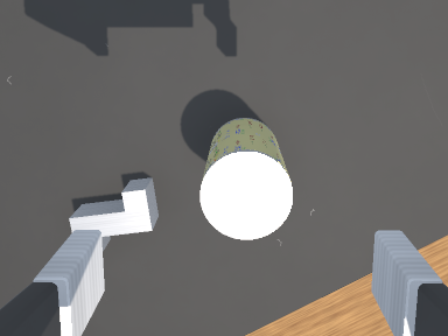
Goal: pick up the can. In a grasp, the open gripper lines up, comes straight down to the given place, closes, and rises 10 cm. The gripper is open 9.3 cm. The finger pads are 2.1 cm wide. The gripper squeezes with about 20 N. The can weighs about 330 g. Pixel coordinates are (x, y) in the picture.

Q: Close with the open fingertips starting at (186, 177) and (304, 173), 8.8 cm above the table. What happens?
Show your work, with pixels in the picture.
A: Way in: clear.
The fingers overlap it by 3.4 cm from their tips.
Width at the pads: 6.5 cm
Once gripped, the pads press on it head-on.
Weight: about 330 g
Center of mass: (245, 169), 0.4 cm horizontally from the middle of where it's gripped
The pads can hold that.
Answer: It's held firmly, and lifts cleanly.
